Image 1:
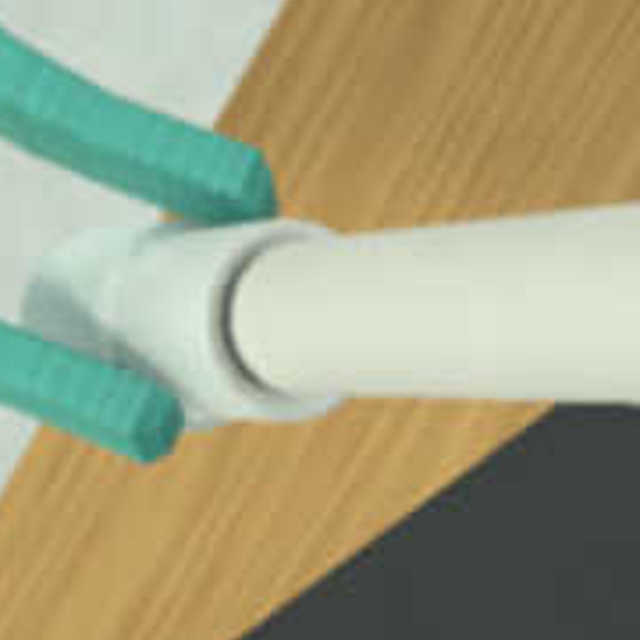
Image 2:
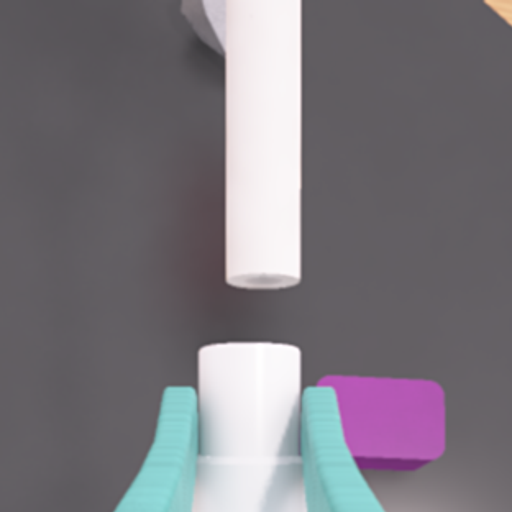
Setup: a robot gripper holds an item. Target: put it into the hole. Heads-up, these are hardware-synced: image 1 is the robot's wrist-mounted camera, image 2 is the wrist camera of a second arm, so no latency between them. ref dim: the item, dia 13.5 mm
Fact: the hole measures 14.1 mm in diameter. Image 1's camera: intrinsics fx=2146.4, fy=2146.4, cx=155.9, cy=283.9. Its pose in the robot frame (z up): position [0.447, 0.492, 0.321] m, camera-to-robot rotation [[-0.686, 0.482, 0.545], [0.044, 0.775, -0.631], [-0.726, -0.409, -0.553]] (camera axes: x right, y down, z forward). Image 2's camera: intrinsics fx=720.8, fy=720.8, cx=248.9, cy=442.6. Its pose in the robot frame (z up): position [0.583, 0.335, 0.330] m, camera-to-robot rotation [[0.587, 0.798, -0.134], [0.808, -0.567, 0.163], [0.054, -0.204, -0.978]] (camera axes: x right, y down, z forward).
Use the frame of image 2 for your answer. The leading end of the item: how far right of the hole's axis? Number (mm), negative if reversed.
3
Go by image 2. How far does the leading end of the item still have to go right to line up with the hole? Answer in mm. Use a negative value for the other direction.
-3
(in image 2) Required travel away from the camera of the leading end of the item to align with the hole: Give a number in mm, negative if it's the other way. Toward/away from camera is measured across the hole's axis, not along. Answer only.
5
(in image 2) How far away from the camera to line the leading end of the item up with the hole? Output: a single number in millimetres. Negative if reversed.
5
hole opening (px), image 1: (293, 320)
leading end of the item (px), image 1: (300, 317)
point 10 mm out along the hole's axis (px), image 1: (346, 318)
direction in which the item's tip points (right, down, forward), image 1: [-0.42, 0.03, 0.91]
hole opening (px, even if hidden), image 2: (249, 349)
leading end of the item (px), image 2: (263, 280)
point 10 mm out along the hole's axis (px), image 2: (249, 297)
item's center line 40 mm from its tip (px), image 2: (263, 63)
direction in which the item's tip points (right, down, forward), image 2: [0.00, 1.00, 0.01]
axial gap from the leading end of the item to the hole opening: 12 mm
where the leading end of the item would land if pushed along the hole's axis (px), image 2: (263, 346)
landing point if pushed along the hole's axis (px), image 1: (239, 320)
